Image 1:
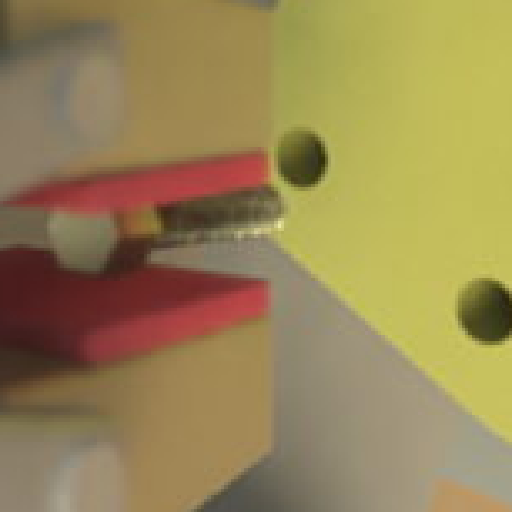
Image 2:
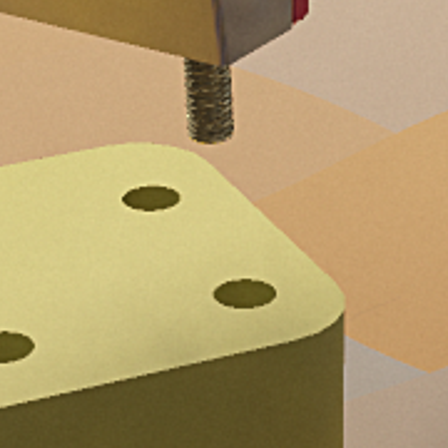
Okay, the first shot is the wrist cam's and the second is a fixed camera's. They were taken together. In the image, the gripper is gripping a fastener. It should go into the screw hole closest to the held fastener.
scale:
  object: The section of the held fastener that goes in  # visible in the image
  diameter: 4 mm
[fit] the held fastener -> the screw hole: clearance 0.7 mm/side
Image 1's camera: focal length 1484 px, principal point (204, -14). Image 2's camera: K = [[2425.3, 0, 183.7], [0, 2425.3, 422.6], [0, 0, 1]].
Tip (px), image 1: (266, 208)
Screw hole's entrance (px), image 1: (301, 158)
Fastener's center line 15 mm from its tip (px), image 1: (145, 221)
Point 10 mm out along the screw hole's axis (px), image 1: (234, 169)
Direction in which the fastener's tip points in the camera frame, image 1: [0.59, 0.06, 0.80]
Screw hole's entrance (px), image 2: (244, 293)
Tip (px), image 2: (211, 134)
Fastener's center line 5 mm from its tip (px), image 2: (207, 79)
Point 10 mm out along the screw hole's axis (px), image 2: (243, 185)
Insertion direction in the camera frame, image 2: [0.02, 0.86, 0.51]
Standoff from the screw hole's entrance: 12 mm
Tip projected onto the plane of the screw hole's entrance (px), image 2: (213, 268)
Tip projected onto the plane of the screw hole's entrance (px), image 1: (348, 190)
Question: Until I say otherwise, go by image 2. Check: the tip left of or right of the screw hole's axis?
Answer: Left
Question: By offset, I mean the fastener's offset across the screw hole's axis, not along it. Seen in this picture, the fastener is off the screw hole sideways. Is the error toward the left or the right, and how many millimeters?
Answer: Toward the left, 3 mm
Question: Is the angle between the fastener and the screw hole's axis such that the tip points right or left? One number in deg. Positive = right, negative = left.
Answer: 1.9
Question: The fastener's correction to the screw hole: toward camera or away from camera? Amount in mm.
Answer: Toward camera, 5 mm.
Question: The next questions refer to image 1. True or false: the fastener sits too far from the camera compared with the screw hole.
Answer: False
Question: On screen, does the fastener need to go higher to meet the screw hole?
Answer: Yes
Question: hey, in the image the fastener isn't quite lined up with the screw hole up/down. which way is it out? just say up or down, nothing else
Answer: down
